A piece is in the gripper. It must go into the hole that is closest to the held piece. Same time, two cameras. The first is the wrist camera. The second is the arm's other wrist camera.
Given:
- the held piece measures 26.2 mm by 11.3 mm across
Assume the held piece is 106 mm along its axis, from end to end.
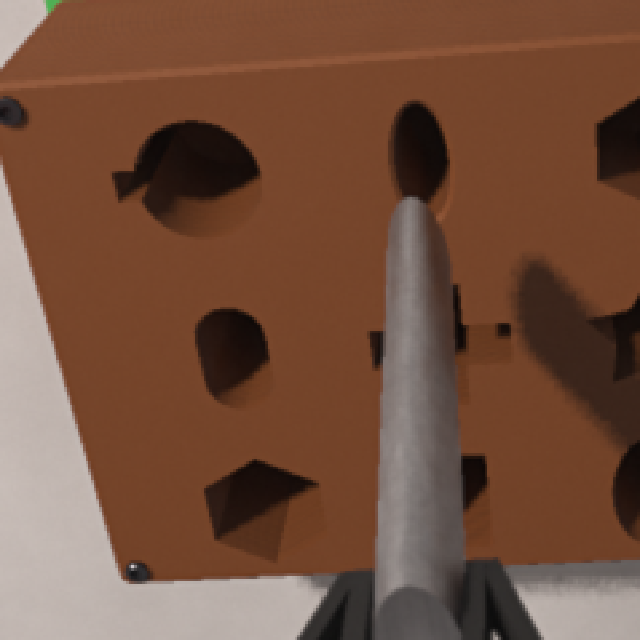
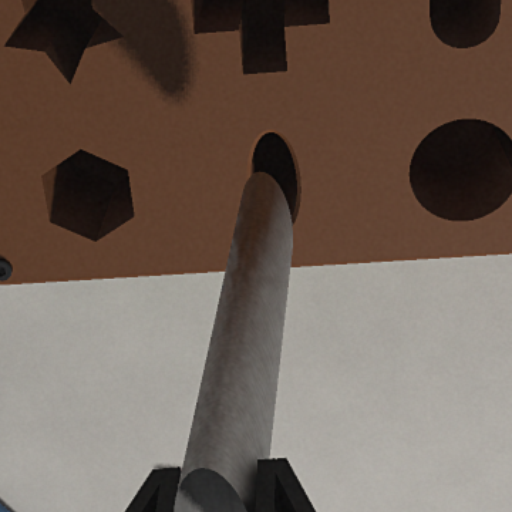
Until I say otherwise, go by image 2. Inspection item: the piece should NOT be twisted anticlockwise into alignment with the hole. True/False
True
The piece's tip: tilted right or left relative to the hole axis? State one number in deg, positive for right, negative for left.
2.8
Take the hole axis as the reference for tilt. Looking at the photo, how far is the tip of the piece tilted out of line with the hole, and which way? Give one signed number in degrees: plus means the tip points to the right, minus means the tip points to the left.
2.8°
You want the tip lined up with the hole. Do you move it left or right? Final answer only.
right
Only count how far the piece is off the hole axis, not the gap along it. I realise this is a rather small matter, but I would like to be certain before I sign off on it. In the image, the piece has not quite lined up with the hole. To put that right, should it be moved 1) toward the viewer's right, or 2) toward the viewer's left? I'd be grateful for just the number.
1
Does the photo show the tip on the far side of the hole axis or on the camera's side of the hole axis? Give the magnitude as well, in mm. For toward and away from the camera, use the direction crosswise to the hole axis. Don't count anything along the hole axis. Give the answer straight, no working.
camera's side, 4.0 mm
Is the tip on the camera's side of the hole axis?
yes
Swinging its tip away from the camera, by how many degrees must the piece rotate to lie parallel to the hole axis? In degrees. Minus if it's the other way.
0.6
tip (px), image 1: [419, 261]
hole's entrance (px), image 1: [421, 165]
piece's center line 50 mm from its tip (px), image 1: [420, 409]
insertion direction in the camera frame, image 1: [0.03, -0.55, 0.84]
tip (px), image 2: [266, 226]
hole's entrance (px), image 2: [273, 183]
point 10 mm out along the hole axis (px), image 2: [273, 199]
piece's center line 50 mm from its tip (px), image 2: [248, 341]
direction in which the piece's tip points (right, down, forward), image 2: [0.09, -0.48, 0.87]
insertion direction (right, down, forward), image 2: [0.04, -0.48, 0.88]
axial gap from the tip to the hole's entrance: 34.9 mm
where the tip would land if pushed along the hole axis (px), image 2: [269, 168]
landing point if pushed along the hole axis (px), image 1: [427, 183]
